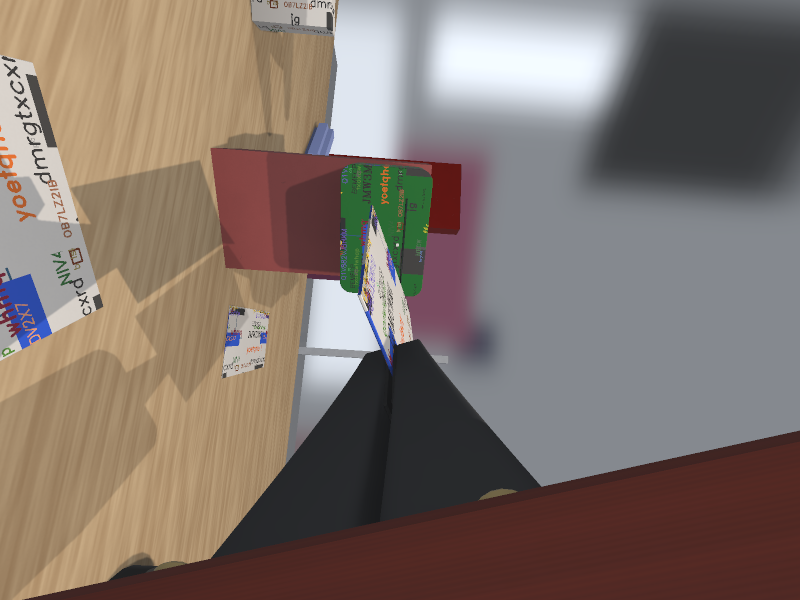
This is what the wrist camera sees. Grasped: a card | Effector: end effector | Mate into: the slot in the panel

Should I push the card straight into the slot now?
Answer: Not yet. Swing the card's back end 2 degrees to the left and 5 degrees toward the top of the picture, pivoting on its tip. Turn it 22 degrees clockwise, as seen from its back end. Shift the card 6.0 mm to the right and 4.5 mm toward the bottom of the picture. Then slide it straight in.
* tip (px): (391,259)
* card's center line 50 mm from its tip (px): (393,313)
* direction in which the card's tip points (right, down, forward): [-0.04, -0.47, 0.88]
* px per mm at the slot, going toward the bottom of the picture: 1.6
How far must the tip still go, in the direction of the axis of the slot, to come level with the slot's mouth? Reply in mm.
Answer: Hard to tell when looking along the axis: roughly 41 to 63 mm. A side view would settle it.
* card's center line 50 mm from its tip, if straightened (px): (387,301)
